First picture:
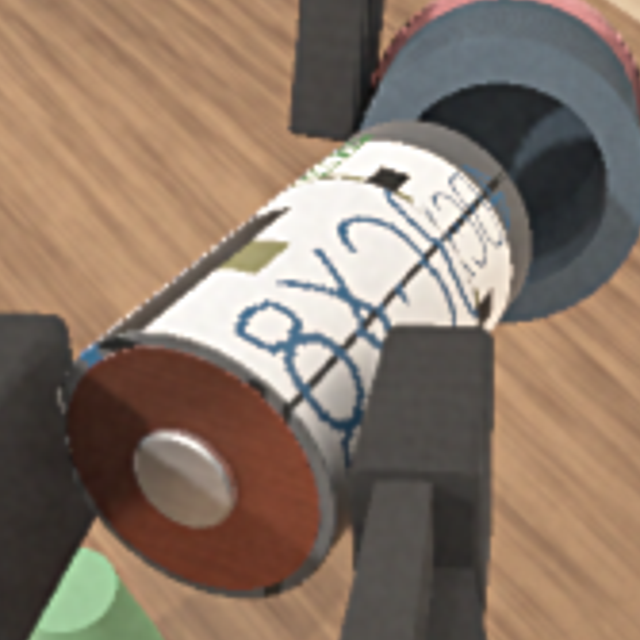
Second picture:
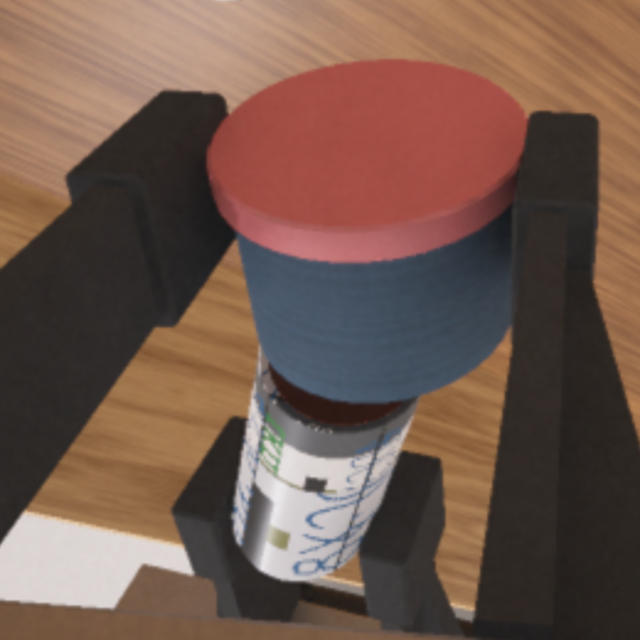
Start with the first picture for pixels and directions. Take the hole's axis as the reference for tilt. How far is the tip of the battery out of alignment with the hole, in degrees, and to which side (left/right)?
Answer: 16.0 degrees, right
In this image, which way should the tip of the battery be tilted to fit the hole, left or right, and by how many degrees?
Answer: Left, 16.0 degrees
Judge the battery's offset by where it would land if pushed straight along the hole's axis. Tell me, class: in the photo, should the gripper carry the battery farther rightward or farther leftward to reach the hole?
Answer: It should carry it farther rightward.
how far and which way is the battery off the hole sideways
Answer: 7.9 mm left
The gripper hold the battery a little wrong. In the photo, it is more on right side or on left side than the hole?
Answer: Left side
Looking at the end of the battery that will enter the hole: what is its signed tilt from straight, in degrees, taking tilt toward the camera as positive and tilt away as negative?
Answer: 6.0°
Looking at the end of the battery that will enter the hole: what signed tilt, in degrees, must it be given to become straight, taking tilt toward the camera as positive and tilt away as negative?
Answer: -6.0°
